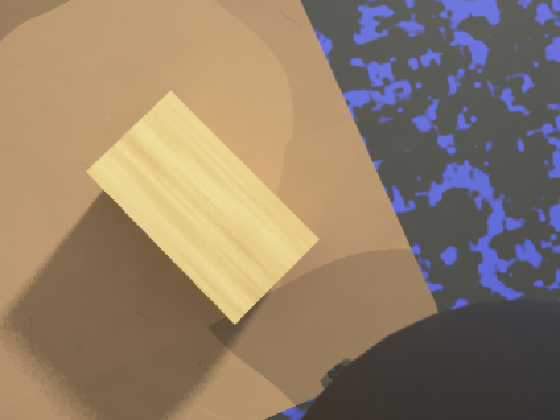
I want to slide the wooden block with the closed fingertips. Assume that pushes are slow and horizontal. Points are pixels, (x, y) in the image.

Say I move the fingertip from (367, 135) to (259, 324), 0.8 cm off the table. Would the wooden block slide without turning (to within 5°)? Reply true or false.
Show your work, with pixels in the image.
In the image, it goes mostly down.
The center of mass is at (203, 209).
The push's line passes right of the center of mass.
Pushing down, right of the center of mass, turns it clockwise.
Answer: false
